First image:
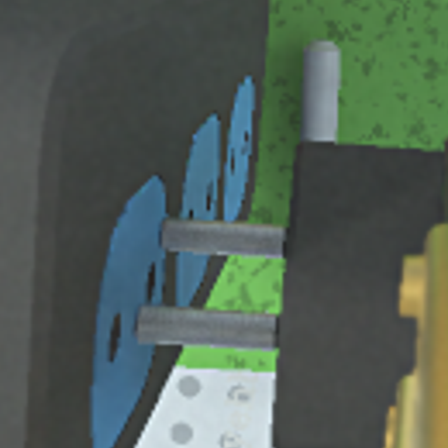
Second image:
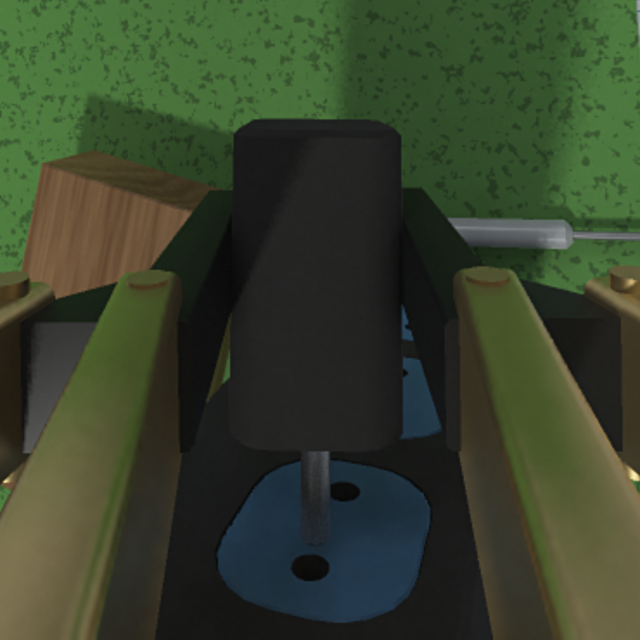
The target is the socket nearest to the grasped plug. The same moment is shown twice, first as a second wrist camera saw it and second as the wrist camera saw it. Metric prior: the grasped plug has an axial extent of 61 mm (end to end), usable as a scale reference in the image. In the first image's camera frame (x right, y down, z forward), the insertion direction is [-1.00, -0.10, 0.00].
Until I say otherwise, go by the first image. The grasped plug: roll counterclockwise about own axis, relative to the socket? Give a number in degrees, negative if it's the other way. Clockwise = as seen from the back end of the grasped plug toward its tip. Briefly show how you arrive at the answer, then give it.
Across its tip, its midline runs from (148, 289) to (149, 261)
Matched to the socket, that would run from (147, 291) to (149, 259)
So it's rolled about 17° counterclockwise
Answer: 17
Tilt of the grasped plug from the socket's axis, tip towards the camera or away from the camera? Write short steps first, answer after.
If it were straight, the grasped plug would be seen about 80° from end-on
It's seen about 83° from end-on
Its back end leans 83 - 80 = 3° away from the camera, so its tip points towards the camera
Answer: towards
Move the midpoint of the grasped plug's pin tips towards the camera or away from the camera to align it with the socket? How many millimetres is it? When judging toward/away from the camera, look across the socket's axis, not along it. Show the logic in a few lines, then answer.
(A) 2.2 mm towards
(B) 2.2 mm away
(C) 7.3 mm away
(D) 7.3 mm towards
The first image: tip at (148, 275), socket at (134, 308)
The second image: tip at (314, 503), socket at (328, 526)
Let g be the gap along the axis, d the offset away from the first image's camera, and s the offset downward in the first image
s ≈ -4.2 mm
In the first image it looks 1.2 mm out along the axis: 0.98 g + 0.19 d = 1.2
In the second image it looks -2.1 mm across the axis (right is positive): 0.58 d + 0.81 s = -2.1
Solving: g = 0.8 mm, d = 2.2 mm
Answer: A
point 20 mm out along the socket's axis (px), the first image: (298, 324)
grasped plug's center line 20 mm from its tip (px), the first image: (310, 286)
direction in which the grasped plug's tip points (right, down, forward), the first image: [-0.99, -0.08, -0.06]
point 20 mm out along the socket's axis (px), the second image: (327, 395)
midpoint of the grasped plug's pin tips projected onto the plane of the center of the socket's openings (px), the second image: (314, 509)
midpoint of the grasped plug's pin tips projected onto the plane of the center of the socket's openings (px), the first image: (142, 274)
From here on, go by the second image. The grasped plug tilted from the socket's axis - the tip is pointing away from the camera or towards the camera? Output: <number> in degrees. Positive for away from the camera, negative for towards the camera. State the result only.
-4
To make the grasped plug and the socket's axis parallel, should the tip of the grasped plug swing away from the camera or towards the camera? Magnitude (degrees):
4 deg away
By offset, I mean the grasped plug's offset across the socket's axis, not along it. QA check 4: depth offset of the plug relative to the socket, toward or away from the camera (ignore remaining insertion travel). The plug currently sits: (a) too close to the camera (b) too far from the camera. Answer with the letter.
b
